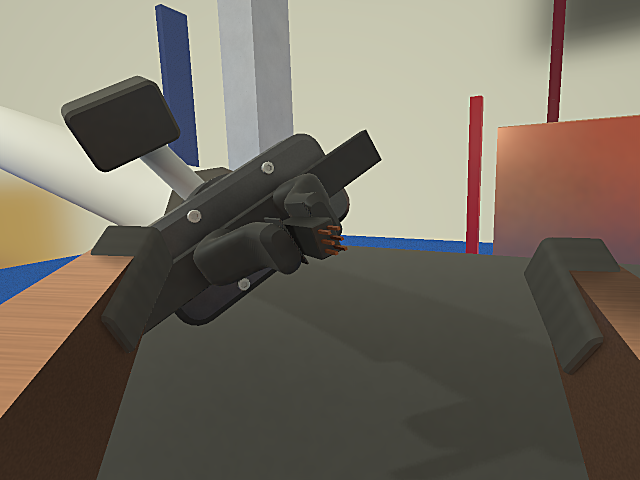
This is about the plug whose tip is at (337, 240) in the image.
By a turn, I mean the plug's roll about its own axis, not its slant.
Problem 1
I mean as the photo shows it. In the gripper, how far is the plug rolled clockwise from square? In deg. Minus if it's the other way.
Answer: 12
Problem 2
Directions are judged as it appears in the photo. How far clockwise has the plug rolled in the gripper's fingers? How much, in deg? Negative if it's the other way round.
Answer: 12
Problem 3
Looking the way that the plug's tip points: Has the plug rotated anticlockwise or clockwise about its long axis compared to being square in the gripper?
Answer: Anticlockwise
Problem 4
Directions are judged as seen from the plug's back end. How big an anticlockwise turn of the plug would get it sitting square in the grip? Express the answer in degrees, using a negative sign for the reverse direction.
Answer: -12
